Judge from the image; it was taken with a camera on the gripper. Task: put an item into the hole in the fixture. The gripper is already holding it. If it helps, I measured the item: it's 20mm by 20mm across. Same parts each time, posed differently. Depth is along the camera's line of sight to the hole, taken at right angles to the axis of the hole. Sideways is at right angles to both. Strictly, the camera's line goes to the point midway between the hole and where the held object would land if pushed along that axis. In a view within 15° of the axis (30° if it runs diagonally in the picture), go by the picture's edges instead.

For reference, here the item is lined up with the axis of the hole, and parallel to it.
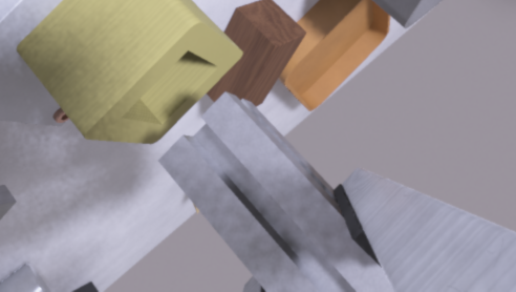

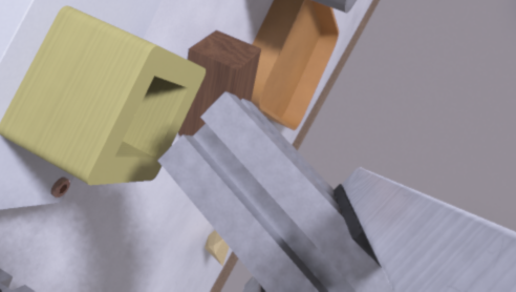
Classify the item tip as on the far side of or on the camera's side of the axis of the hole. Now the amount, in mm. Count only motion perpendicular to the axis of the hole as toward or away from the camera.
camera's side, 9.1 mm
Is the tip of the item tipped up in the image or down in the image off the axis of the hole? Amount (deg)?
up, 21 degrees
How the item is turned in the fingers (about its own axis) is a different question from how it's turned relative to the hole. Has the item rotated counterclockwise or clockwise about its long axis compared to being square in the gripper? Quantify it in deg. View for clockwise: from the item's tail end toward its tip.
0 degrees
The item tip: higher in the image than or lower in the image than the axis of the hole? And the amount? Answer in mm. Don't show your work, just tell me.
higher, 3.5 mm
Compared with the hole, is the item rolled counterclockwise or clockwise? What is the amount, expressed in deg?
0 degrees
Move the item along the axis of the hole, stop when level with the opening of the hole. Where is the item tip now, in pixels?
[146, 98]

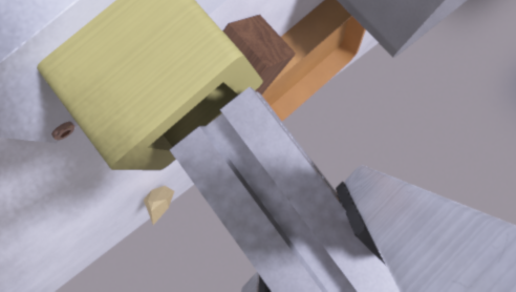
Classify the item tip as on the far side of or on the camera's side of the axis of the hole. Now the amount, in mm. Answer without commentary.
camera's side, 3.9 mm
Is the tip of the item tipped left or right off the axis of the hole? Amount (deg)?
right, 3 degrees
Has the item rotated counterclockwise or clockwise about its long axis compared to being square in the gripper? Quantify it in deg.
clockwise, 4 degrees
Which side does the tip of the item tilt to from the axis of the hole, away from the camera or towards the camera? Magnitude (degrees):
towards, 5 degrees
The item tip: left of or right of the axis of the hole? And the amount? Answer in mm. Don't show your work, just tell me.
right, 3.6 mm
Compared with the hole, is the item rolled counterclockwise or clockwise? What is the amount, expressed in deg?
counterclockwise, 2 degrees
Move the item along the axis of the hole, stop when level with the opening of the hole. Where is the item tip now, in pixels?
[207, 105]

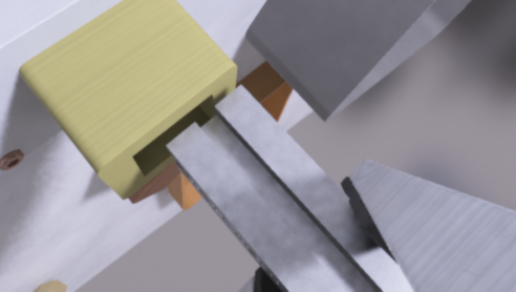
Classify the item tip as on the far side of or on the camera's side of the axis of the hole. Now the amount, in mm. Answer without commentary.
far side, 1.1 mm
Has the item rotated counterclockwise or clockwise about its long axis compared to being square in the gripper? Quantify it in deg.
clockwise, 21 degrees
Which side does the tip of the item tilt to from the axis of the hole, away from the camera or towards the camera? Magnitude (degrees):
away, 4 degrees
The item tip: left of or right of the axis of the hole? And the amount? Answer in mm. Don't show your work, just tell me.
right, 6.4 mm
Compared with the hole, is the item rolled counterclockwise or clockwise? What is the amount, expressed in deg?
counterclockwise, 2 degrees
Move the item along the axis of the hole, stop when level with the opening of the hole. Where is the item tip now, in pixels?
[200, 118]

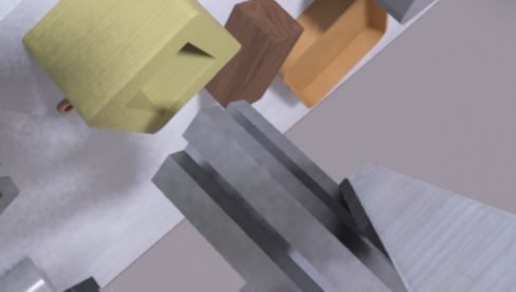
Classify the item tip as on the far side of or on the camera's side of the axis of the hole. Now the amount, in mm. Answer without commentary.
camera's side, 2.1 mm
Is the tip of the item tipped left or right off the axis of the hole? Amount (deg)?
left, 4 degrees
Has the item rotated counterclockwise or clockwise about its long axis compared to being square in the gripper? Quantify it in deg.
counterclockwise, 16 degrees
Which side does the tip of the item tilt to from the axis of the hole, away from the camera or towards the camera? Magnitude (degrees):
away, 1 degree
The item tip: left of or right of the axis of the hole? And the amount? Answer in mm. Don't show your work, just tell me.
left, 4.1 mm
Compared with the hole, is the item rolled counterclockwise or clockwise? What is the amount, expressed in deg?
counterclockwise, 16 degrees
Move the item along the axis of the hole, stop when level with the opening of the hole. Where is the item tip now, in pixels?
[158, 89]

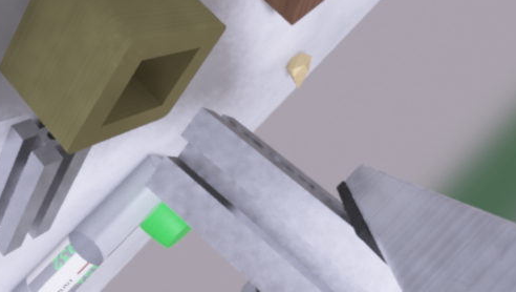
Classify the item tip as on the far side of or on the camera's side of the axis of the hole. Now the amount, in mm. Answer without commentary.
far side, 3.9 mm
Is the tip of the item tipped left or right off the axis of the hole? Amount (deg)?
left, 7 degrees
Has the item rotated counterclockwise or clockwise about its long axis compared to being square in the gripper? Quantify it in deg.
0 degrees
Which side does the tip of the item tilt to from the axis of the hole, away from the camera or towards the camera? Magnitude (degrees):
away, 7 degrees
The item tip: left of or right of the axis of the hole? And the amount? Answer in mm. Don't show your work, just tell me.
left, 3.0 mm
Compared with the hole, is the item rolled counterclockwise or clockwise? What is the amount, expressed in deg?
clockwise, 25 degrees
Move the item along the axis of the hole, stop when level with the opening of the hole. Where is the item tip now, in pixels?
[147, 98]
